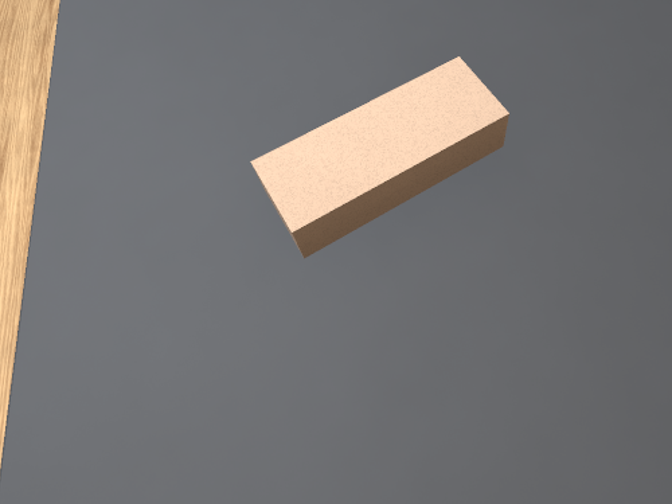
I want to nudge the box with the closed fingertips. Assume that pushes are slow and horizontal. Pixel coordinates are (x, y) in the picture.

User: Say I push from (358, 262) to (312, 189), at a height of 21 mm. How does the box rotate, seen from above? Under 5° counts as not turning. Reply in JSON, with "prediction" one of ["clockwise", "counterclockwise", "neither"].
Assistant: {"prediction": "clockwise"}
